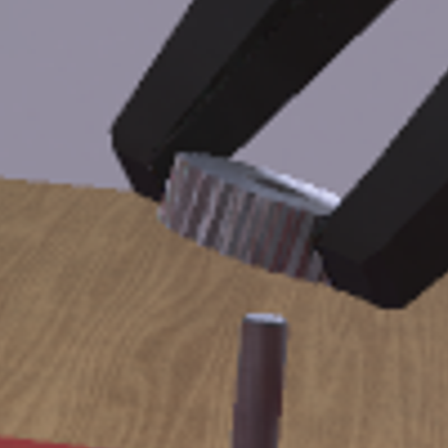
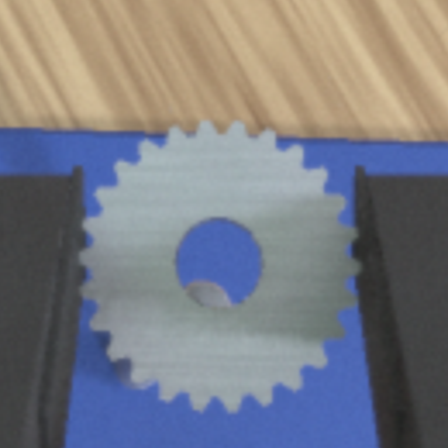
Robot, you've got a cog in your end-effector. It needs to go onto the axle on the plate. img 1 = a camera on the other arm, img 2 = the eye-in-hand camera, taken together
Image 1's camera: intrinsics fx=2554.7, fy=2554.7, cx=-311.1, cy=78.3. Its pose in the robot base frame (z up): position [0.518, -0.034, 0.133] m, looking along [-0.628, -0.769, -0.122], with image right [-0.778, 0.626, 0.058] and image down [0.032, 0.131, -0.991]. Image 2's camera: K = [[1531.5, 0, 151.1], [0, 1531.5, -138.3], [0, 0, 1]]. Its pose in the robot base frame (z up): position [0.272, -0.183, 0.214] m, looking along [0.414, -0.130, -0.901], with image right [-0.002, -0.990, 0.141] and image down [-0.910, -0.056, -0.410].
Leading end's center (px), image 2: (218, 264)
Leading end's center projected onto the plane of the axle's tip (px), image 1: (250, 319)
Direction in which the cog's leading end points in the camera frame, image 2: [0.04, 0.27, 0.96]
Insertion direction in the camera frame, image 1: [-0.06, 0.99, 0.12]
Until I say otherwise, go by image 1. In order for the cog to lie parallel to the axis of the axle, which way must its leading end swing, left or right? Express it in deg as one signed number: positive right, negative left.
+13.7
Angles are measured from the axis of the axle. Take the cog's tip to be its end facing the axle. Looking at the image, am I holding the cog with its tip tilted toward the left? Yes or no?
Yes
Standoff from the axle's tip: 7.8 mm
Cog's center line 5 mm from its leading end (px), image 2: (218, 263)
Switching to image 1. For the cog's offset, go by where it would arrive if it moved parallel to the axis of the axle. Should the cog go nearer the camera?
No
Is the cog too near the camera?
Yes
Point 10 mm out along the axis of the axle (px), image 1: (273, 228)
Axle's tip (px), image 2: (203, 309)
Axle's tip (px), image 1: (265, 317)
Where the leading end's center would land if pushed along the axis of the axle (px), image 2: (203, 279)
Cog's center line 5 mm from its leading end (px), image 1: (271, 207)
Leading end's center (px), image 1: (256, 249)
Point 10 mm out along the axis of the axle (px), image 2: (224, 291)
